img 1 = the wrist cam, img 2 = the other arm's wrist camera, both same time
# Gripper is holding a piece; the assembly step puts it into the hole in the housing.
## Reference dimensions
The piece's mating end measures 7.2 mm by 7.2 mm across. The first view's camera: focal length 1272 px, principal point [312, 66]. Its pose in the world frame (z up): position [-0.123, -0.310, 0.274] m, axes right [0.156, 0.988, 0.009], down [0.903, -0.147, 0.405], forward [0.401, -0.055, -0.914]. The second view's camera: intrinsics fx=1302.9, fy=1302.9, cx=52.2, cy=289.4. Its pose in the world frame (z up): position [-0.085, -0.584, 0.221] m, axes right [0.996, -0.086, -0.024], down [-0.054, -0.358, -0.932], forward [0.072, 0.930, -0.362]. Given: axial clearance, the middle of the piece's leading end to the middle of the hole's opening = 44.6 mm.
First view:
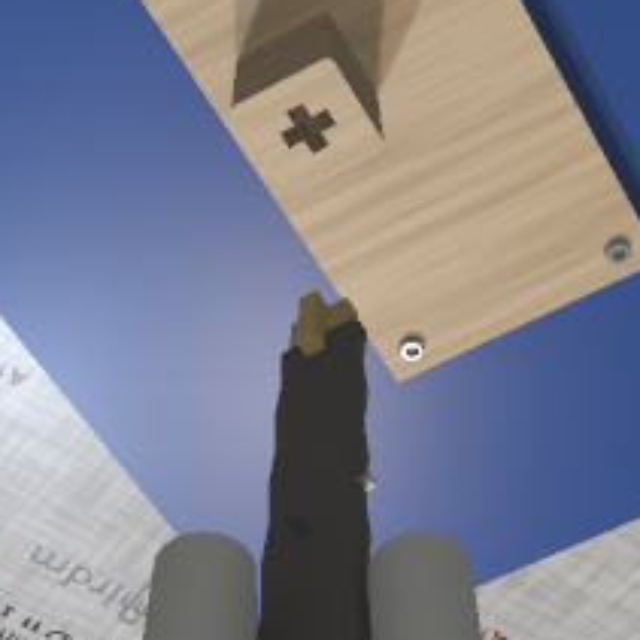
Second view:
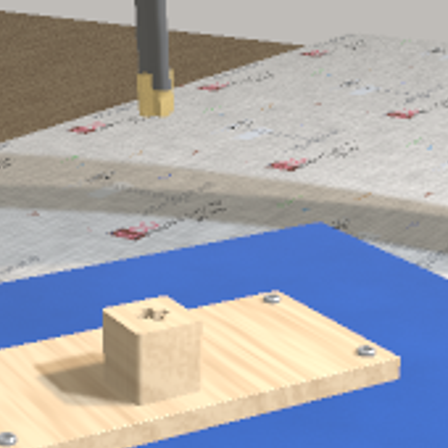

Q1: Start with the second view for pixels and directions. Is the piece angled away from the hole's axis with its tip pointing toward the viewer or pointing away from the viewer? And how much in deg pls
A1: Away, 2 degrees

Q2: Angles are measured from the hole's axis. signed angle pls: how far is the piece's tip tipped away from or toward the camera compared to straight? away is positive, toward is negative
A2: +2°

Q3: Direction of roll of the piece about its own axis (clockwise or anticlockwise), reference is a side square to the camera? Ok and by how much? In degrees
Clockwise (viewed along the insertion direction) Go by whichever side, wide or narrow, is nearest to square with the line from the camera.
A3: Can't tell exactly from this view: somewhere between 21 degrees anticlockwise and 57 degrees anticlockwise. I'd look again from closer, or from another side.

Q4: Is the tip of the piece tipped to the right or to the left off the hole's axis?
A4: Right

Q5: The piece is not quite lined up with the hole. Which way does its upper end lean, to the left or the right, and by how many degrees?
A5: To the left, 4°

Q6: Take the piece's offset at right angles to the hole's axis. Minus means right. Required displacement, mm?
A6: 1 mm

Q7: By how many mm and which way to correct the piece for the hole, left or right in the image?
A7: 1 mm left

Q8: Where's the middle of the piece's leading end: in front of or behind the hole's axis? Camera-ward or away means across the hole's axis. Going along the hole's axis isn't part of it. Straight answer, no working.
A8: Behind
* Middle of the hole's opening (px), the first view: [307, 128]
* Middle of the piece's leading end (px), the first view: [324, 317]
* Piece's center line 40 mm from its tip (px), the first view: [314, 580]
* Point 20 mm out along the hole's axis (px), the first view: [308, 199]
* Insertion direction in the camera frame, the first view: [-0.01, -0.40, 0.91]
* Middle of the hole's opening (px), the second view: [152, 314]
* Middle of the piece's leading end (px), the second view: [156, 113]
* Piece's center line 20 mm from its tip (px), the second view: [151, 17]
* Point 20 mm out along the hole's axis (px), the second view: [152, 228]
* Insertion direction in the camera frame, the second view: [0.02, 0.93, 0.36]
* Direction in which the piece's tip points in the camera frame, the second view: [0.09, 0.92, 0.39]
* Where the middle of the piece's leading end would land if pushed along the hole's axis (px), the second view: [155, 311]
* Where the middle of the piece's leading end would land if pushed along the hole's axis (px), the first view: [318, 133]
